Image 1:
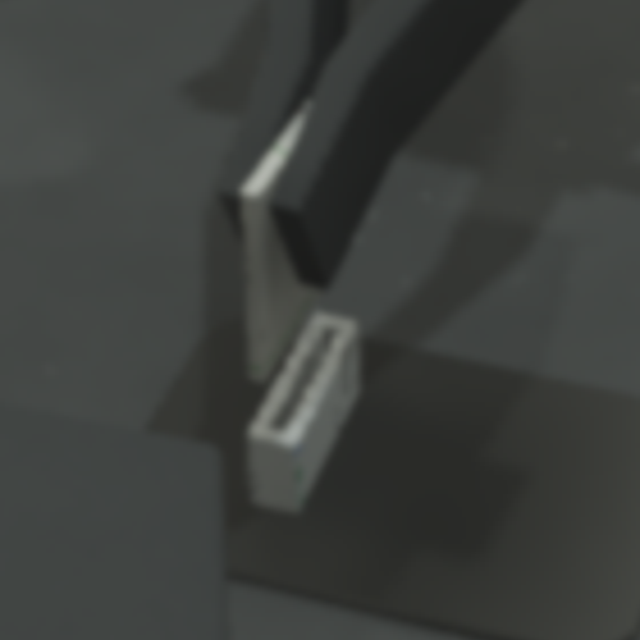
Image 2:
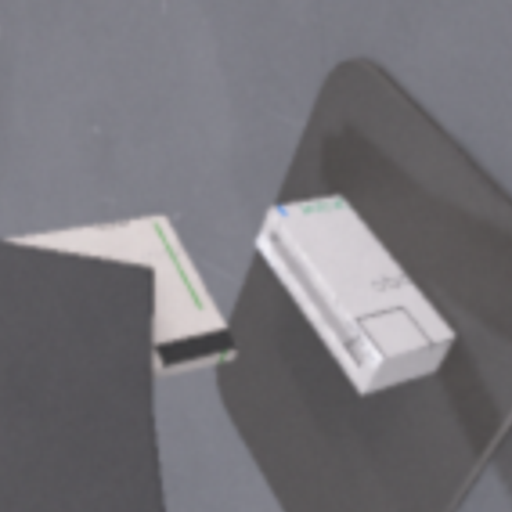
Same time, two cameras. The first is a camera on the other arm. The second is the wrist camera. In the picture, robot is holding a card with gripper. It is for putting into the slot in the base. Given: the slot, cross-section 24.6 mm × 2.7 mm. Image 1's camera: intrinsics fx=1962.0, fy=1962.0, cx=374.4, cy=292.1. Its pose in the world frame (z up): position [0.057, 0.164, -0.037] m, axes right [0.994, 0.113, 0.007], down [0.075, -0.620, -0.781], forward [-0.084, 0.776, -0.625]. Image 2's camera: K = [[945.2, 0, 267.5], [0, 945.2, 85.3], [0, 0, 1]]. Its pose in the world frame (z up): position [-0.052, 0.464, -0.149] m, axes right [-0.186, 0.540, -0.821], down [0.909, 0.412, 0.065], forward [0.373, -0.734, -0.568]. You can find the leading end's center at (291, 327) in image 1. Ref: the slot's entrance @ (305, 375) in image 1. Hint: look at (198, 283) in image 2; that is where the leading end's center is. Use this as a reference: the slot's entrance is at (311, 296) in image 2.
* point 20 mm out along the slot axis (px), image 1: (303, 269)
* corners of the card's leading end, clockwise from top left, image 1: (316, 275), (330, 279), (264, 383), (249, 379)
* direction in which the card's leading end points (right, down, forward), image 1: [-0.01, 0.77, 0.64]
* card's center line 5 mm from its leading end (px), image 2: (165, 289)
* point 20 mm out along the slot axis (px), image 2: (188, 326)
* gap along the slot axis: 0.0148 m
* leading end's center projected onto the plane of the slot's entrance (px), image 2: (285, 264)
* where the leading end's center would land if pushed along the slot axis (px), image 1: (293, 406)
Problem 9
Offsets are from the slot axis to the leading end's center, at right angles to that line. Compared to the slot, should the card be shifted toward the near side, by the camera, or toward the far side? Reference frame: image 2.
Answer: Toward the near side, 4.6 mm.
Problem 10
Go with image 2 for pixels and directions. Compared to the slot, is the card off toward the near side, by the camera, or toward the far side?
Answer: Toward the far side, 4.6 mm.
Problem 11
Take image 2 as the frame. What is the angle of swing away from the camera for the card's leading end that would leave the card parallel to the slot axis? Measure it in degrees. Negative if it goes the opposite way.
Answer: 1
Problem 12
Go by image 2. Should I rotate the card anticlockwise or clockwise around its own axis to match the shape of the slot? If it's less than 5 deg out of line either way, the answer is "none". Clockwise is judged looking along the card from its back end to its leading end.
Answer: none
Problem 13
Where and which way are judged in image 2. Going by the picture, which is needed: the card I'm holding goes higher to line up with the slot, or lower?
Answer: lower
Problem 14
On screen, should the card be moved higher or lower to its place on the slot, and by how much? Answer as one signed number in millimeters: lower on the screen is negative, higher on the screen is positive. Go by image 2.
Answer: -5.2 mm
